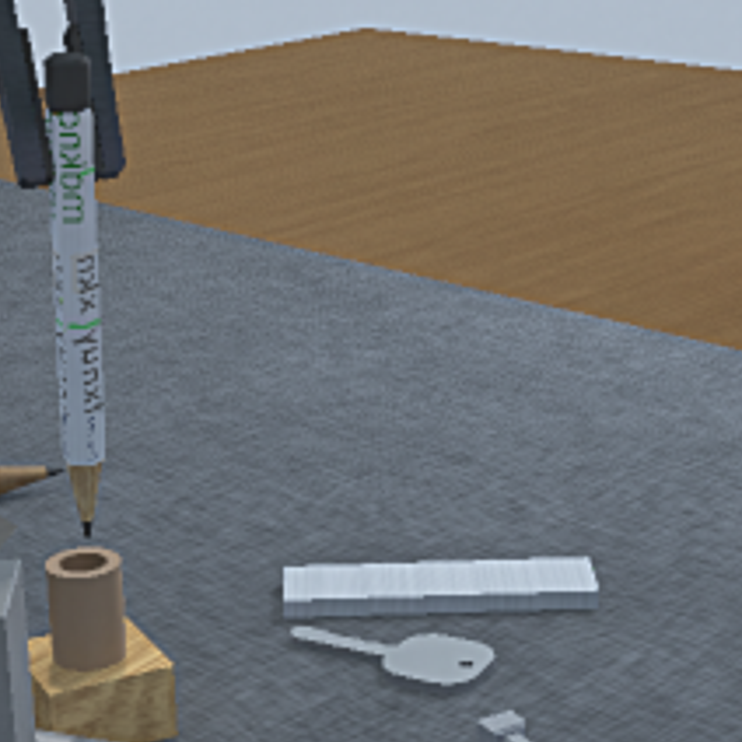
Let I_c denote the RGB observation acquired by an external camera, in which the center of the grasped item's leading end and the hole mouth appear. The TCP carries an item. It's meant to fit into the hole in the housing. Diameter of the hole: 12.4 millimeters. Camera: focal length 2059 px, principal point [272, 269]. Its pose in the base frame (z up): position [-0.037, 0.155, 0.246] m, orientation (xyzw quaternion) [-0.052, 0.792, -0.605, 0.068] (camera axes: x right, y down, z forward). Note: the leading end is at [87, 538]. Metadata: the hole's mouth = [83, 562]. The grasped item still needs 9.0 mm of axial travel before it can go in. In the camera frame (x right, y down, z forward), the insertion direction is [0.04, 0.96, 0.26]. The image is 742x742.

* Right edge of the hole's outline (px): [107, 560]
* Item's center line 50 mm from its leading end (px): [79, 349]
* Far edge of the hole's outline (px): [82, 552]
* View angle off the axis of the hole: 67°
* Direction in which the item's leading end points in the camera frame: [0.01, 0.94, 0.35]
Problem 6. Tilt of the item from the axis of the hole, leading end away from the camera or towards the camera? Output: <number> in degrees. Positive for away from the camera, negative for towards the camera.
6
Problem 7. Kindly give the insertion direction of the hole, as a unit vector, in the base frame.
[0.00, 0.00, -1.00]
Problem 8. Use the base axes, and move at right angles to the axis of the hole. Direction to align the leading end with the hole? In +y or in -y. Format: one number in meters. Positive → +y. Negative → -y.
-0.006
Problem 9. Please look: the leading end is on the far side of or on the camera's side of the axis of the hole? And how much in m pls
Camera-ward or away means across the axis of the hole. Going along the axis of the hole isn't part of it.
Unclear from this view: probably between 0.013 m to the camera's side and 0.003 m to the camera's side. A closer look or another angle would help.
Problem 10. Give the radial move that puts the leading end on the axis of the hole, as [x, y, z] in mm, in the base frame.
[3.4, -6.0, 0.0]
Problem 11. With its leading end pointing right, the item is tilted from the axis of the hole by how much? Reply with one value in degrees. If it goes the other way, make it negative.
-1
